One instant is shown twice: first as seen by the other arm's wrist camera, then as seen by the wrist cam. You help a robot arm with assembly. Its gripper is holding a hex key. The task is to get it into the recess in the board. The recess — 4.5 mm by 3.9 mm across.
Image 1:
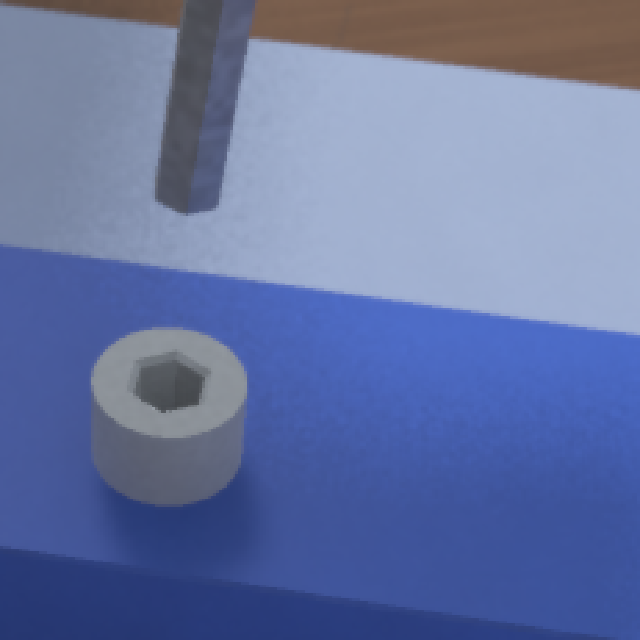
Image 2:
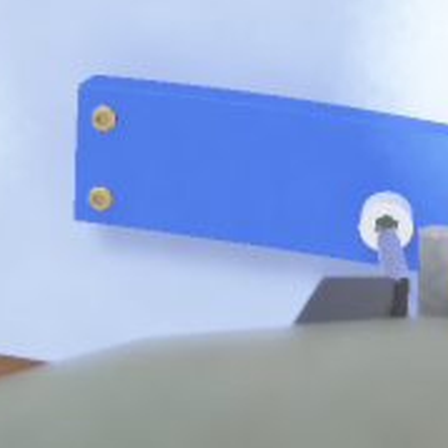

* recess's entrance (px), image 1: [169, 381]
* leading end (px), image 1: [185, 196]
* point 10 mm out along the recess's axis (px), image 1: [174, 249]
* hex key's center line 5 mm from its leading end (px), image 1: [198, 119]
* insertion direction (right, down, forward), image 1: [-0.04, 0.61, 0.79]
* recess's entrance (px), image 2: [386, 227]
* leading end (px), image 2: [387, 241]
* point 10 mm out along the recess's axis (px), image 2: [384, 250]
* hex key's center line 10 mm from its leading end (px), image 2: [392, 263]
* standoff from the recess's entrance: 11.9 mm
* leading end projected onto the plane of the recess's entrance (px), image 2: [389, 215]
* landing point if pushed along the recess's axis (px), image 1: [179, 355]
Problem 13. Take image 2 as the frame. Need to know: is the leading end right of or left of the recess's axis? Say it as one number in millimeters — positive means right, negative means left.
0.4
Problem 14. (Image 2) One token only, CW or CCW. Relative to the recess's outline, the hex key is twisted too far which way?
CCW
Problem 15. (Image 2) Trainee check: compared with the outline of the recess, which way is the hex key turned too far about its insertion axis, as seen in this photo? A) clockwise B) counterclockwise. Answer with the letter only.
B
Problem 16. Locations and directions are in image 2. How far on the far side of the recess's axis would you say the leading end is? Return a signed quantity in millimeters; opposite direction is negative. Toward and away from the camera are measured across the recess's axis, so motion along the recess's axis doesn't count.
-2.2
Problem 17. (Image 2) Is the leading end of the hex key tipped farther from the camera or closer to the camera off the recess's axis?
farther
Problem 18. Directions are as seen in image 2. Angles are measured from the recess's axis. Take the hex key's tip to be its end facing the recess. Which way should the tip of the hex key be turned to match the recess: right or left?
Right
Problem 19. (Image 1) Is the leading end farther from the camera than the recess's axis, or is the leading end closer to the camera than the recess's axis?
farther
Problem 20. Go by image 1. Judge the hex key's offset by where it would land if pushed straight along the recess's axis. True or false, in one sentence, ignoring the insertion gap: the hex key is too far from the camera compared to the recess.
True, it is too far from the camera.
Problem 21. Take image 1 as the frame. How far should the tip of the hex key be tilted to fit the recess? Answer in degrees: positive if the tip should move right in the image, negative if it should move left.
+6°
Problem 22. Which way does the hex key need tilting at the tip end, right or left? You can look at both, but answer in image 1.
Right
